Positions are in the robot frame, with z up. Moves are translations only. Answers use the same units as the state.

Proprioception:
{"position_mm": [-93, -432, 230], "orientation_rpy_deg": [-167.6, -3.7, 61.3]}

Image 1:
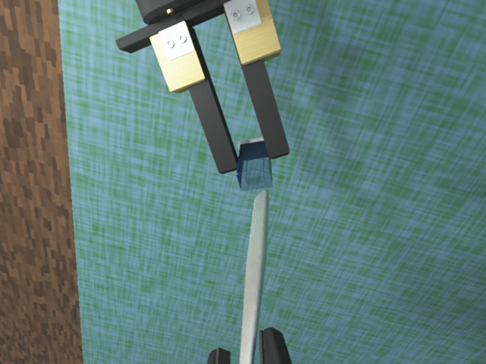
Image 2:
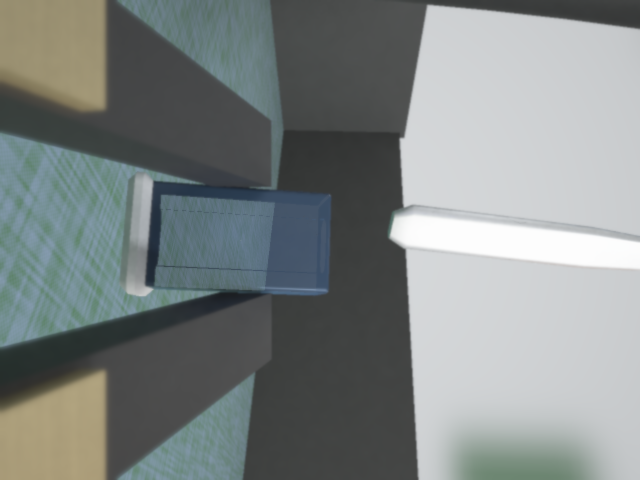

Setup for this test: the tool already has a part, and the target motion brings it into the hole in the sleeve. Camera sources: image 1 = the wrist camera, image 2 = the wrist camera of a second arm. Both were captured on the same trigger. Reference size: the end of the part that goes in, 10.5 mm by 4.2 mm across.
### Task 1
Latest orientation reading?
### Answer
[-167.6, -3.7, 61.3]
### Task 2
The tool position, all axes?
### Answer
[-93, -432, 230]
